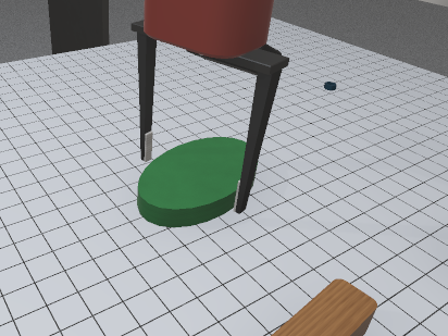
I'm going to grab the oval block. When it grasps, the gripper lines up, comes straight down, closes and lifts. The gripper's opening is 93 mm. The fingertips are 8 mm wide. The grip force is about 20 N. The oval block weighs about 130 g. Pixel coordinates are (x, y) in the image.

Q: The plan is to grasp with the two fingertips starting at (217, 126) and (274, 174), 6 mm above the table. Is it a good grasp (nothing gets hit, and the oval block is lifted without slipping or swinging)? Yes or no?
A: No
